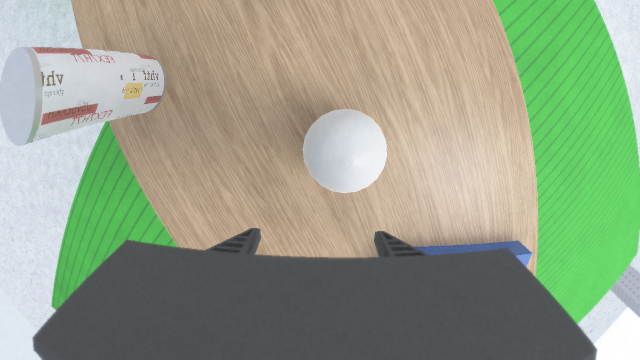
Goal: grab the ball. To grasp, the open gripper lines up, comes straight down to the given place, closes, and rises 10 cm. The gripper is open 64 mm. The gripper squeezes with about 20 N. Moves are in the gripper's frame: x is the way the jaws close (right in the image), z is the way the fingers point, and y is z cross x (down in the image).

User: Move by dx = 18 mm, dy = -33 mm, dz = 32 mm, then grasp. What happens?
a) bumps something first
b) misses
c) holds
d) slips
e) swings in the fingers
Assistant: d

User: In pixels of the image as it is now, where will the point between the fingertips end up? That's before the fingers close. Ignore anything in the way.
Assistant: (347, 163)

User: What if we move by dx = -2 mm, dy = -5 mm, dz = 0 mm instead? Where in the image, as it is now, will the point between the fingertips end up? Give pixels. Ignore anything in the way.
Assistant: (313, 227)

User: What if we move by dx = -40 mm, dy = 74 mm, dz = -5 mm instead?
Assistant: (258, 324)

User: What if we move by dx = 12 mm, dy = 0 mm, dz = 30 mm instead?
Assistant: (335, 212)

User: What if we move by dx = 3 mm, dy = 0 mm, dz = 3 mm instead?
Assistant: (322, 232)

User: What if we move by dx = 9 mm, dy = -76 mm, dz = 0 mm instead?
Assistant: (339, 93)

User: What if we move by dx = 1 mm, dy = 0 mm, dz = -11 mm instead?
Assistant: (319, 246)

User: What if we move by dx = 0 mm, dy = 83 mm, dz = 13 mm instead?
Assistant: (315, 318)
